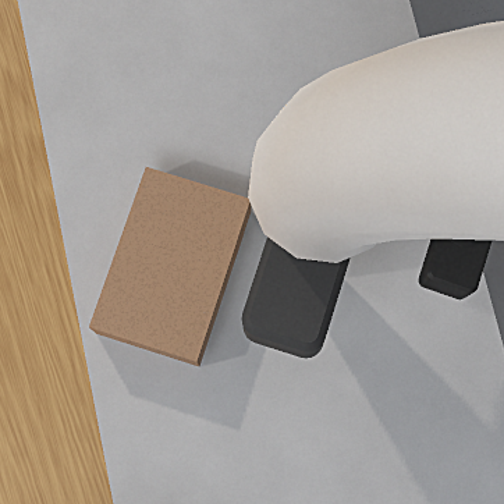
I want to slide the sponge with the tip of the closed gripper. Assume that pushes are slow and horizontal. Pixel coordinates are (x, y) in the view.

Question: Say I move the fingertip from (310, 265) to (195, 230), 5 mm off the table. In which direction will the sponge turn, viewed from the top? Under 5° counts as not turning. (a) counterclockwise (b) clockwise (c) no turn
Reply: a
